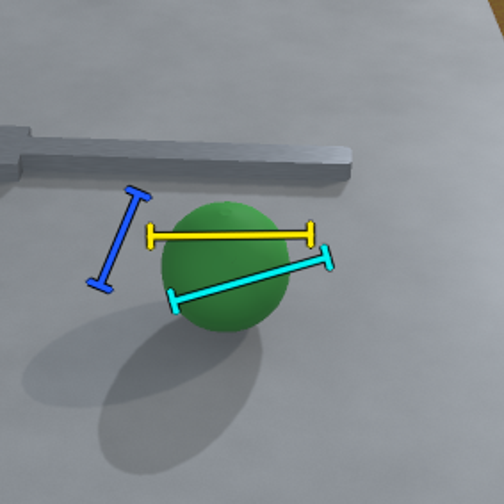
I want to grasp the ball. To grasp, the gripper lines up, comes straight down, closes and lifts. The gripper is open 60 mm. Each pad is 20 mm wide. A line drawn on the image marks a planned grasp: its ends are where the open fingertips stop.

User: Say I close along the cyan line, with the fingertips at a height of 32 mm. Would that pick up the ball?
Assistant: No.
